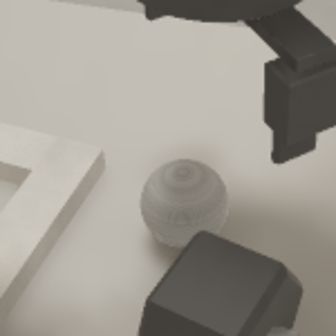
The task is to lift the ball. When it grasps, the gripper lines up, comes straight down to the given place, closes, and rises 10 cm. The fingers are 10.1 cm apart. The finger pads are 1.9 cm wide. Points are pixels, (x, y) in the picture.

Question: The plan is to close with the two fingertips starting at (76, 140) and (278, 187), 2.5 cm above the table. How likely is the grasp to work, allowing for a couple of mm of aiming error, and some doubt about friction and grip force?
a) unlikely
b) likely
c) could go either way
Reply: a
